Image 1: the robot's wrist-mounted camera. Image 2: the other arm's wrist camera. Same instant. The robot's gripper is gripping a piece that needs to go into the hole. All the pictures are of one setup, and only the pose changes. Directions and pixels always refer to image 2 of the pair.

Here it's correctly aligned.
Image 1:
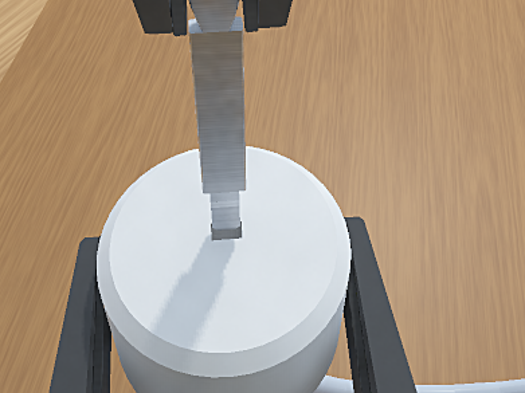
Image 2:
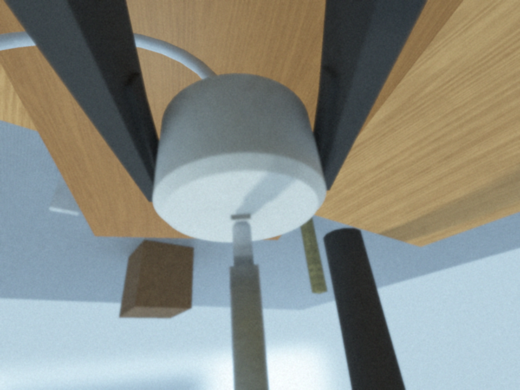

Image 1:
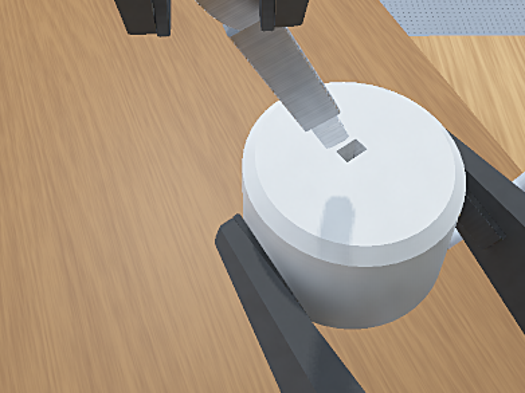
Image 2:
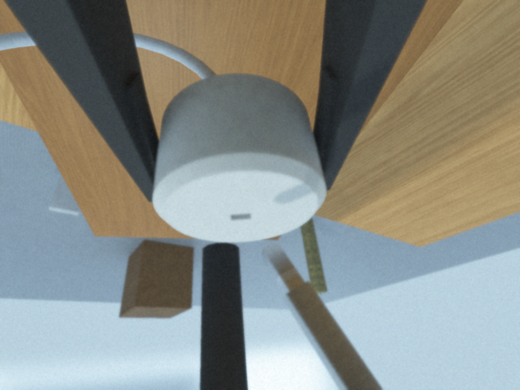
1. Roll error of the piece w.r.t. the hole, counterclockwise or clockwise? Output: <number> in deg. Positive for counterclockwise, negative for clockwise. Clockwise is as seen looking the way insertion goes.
-18
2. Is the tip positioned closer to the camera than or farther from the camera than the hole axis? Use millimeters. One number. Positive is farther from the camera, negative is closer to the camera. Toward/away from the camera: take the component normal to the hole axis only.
-1

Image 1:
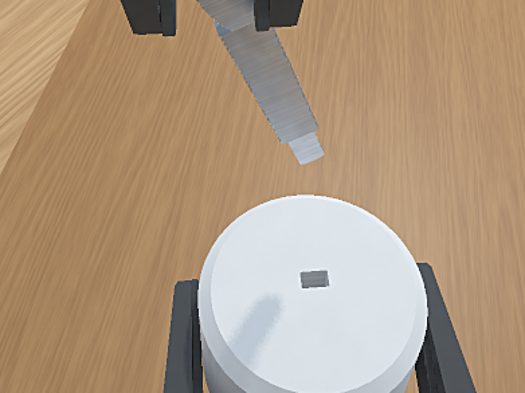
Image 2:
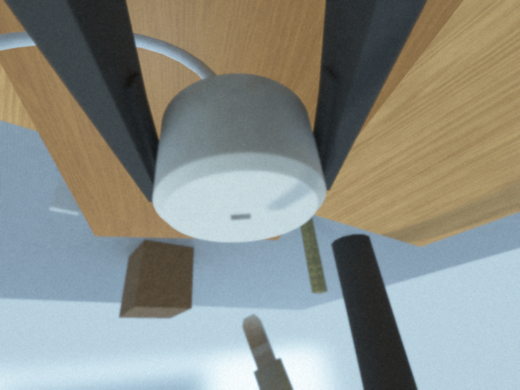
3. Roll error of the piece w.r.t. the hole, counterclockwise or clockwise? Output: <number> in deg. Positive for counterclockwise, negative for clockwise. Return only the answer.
+12
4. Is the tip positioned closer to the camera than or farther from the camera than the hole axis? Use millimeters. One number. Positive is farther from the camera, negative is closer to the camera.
+11

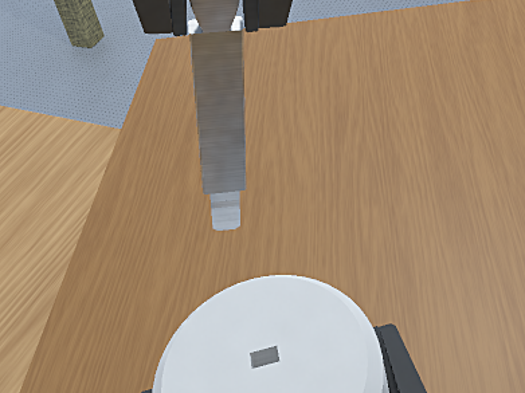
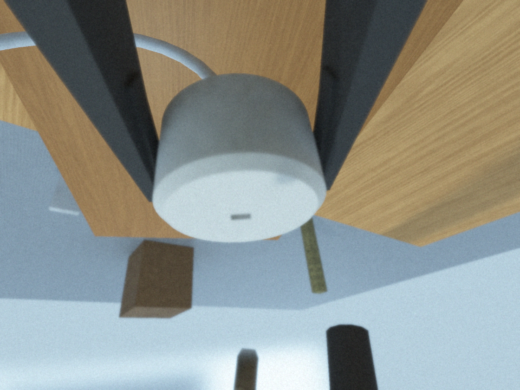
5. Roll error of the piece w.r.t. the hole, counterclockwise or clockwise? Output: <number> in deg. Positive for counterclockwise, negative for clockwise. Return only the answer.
-2
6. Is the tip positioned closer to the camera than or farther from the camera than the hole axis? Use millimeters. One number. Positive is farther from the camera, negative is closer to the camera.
+4
